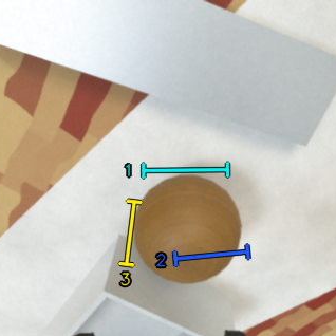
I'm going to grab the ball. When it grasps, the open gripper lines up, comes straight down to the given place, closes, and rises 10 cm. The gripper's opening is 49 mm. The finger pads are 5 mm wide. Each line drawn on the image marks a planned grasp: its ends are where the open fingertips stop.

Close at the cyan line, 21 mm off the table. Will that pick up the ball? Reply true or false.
false
